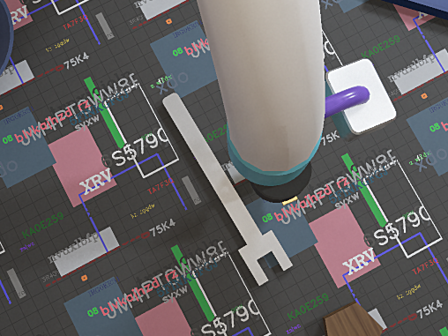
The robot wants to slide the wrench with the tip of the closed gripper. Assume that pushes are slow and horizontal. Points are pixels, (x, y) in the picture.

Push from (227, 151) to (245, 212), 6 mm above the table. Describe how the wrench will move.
It slides along with almost no turn.
